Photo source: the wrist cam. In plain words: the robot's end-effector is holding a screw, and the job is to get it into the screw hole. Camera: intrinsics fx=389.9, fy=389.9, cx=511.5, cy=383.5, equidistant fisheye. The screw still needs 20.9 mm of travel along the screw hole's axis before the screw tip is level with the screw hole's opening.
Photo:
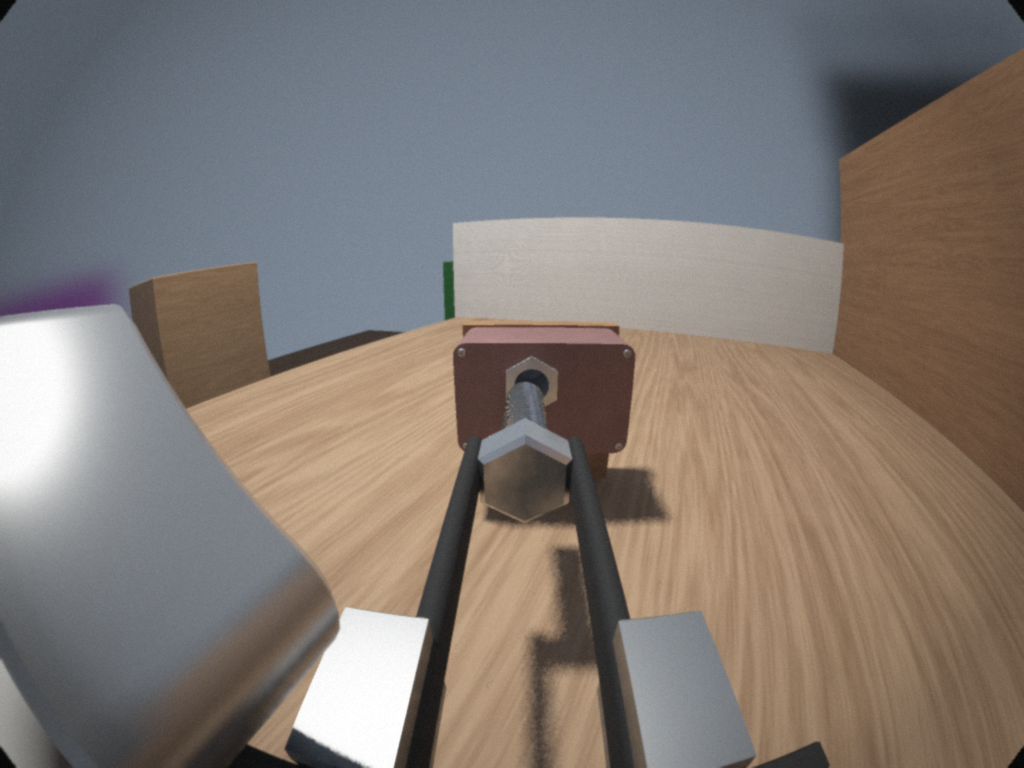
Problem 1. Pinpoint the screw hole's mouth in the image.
(531, 385)

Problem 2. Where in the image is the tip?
(524, 399)

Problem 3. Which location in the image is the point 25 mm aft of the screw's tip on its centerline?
(524, 417)

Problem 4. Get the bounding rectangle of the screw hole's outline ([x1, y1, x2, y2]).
[514, 369, 549, 402]

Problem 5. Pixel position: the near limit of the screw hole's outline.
(531, 369)

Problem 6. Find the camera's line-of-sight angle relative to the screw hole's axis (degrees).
19

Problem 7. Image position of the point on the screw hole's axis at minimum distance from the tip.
(532, 398)

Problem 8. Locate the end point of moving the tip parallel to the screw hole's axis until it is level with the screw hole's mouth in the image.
(524, 386)

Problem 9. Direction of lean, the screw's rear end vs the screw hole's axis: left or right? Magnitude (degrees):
0 degrees

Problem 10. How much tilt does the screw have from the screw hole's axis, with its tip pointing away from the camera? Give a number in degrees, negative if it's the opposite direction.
0

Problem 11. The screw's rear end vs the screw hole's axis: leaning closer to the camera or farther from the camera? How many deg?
0 degrees

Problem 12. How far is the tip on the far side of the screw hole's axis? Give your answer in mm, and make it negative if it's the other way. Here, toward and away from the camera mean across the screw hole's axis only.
0.2
